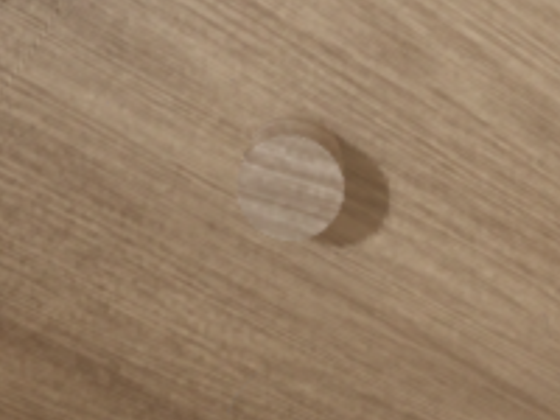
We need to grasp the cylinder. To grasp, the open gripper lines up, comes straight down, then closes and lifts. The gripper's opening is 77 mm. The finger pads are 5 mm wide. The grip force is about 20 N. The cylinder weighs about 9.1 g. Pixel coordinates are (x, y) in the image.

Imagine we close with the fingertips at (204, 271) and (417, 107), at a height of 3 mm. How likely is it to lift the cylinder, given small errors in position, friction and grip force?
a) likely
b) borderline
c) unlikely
b
